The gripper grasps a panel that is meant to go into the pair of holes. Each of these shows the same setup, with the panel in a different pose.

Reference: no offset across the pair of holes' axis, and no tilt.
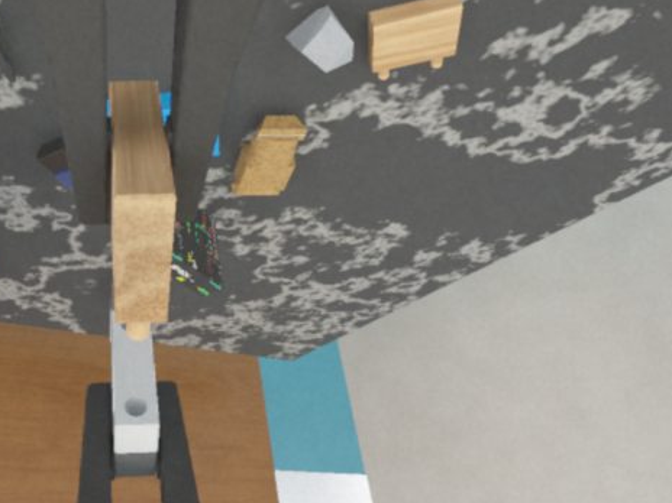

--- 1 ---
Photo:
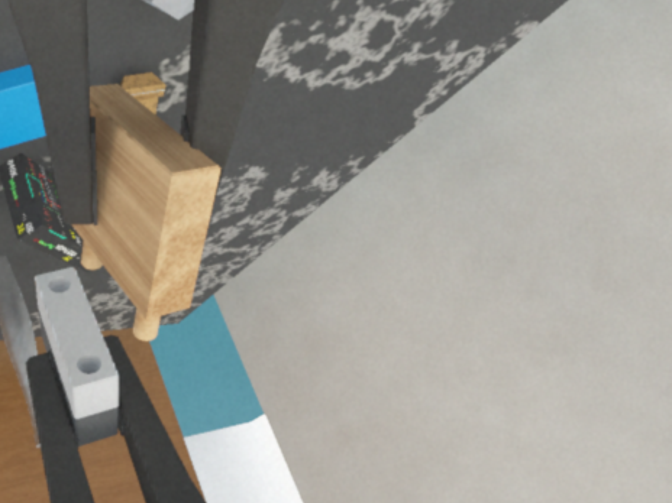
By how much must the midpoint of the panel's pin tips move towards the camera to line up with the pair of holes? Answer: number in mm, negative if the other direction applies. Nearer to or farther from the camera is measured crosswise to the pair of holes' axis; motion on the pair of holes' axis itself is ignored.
-3.0
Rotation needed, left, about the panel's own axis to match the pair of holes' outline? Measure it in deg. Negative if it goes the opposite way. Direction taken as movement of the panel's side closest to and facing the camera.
9
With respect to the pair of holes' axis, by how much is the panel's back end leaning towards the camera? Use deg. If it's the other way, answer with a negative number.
-8
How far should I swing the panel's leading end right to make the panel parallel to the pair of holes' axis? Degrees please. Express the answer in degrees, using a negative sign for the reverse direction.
7
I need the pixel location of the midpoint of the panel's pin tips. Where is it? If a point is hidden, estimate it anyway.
[116, 297]
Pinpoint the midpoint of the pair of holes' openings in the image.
[73, 321]
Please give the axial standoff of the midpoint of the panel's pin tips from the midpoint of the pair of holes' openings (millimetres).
11.4 mm

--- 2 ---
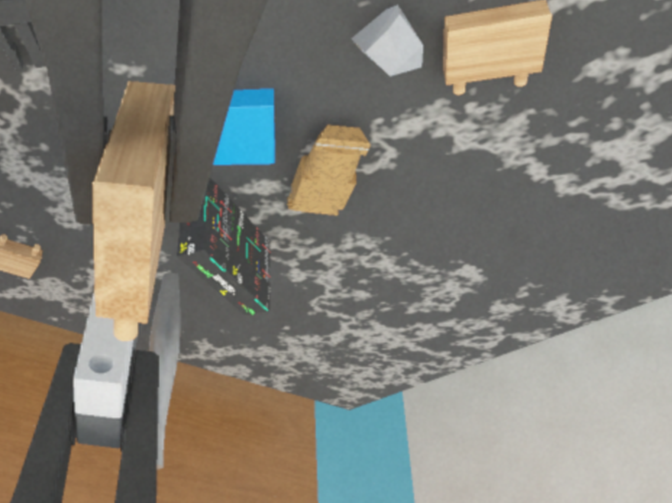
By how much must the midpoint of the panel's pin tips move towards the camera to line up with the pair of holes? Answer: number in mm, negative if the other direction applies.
-0.3
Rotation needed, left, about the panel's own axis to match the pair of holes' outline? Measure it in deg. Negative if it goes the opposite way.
-2
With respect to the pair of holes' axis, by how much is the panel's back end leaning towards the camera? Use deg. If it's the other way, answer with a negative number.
0
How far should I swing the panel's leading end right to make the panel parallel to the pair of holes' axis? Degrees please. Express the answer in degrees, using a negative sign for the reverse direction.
0
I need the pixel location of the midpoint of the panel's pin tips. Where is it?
[134, 292]
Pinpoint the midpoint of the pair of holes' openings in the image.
[109, 321]
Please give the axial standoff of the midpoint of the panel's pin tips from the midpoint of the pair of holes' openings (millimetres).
10.1 mm

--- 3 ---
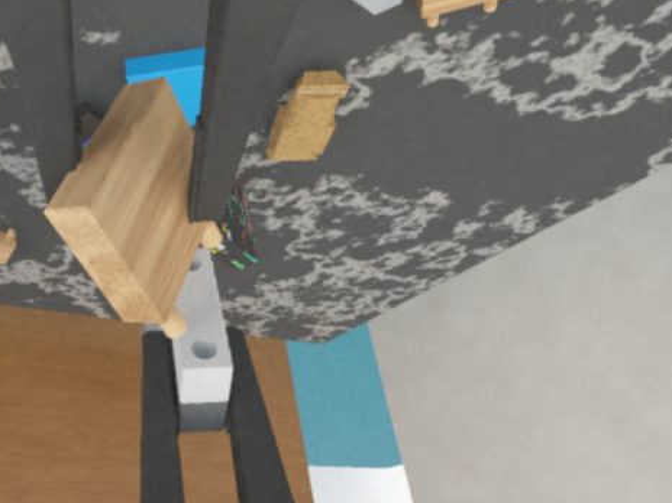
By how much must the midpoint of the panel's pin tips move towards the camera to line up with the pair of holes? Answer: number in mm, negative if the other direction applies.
2.6
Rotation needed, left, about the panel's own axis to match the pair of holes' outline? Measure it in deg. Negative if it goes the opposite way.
-27
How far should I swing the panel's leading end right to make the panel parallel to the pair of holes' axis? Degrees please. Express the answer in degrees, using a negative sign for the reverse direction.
-26
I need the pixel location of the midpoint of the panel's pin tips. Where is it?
[196, 284]
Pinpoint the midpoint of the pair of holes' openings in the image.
[196, 303]
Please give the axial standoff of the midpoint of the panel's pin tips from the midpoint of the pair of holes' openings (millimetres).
3.5 mm

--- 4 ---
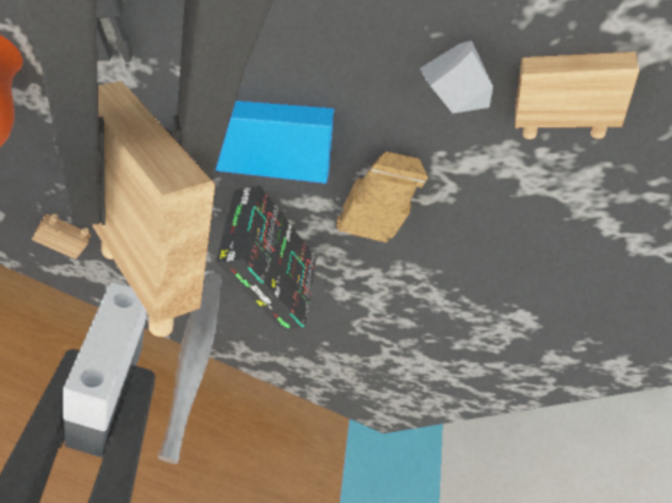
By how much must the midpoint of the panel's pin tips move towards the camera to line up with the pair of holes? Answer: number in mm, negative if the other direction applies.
-0.1
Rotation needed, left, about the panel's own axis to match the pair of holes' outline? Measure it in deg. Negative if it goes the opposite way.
41
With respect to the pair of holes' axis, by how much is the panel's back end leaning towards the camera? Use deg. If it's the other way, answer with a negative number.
1
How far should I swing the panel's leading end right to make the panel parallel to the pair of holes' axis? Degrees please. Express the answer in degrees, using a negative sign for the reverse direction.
-2
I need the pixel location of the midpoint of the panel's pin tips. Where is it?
[135, 288]
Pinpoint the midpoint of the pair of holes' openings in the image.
[109, 336]
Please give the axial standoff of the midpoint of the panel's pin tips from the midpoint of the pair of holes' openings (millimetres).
17.7 mm

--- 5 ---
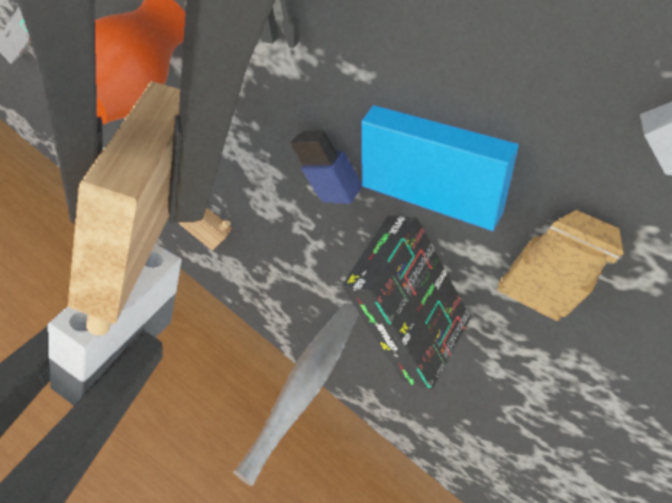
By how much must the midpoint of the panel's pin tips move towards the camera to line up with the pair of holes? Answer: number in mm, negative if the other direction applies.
0.1
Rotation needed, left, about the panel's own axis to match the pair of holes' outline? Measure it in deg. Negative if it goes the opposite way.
19
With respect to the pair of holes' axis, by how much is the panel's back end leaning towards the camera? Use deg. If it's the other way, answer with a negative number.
0
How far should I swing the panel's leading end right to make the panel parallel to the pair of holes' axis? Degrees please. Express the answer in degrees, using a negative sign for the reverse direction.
3
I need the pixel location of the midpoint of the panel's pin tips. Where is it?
[119, 287]
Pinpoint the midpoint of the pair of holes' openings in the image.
[118, 289]
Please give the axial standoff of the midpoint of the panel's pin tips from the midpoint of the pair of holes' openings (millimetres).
0.4 mm

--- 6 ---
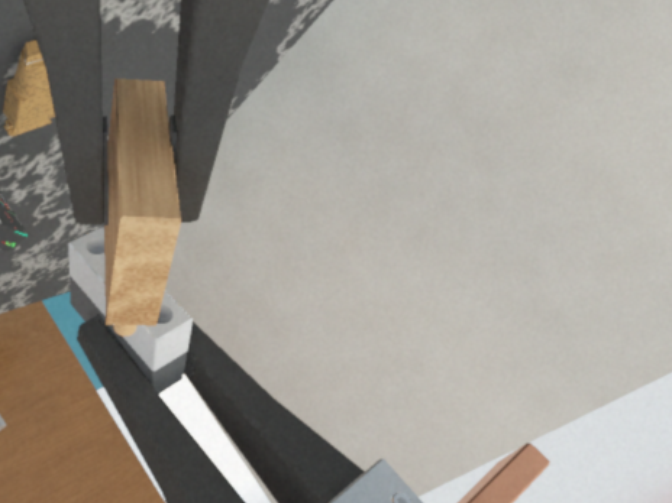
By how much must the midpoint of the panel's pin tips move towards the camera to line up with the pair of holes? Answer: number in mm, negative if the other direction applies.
-2.2
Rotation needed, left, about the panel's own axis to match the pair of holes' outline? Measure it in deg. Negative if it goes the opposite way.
-34
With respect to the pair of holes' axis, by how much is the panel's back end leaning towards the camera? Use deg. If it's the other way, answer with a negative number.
5
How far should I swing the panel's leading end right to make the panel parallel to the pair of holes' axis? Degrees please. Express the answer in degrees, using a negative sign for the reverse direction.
4
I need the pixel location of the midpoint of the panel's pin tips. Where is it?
[122, 280]
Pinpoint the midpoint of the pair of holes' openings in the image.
[127, 278]
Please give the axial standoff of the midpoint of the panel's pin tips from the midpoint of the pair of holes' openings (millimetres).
1.8 mm

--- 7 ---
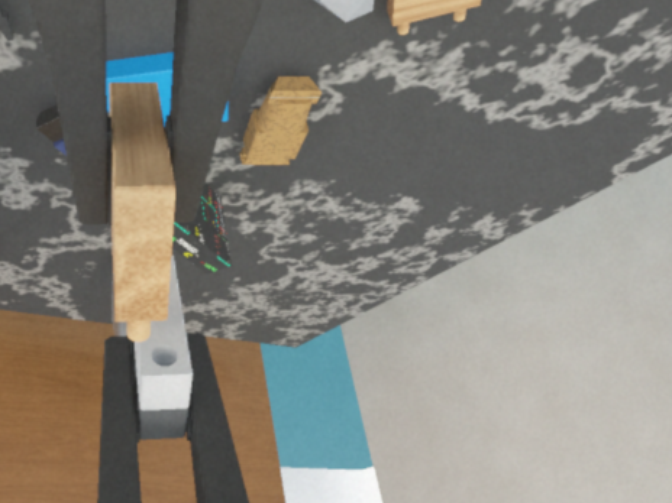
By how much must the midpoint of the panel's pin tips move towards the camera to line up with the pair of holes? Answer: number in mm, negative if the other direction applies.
3.4
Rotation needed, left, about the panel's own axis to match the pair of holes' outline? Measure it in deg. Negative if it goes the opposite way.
-1
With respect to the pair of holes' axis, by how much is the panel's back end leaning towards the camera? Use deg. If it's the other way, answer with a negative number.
-3
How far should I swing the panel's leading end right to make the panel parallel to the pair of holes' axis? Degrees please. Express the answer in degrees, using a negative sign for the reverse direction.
0
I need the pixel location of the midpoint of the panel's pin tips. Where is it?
[135, 291]
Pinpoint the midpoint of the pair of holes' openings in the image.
[158, 309]
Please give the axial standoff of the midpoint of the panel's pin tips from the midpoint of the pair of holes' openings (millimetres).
1.7 mm
